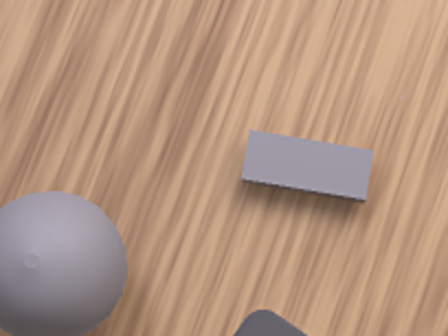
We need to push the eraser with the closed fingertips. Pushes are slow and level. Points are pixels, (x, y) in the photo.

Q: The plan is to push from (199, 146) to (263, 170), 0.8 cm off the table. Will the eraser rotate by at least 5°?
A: Yes.
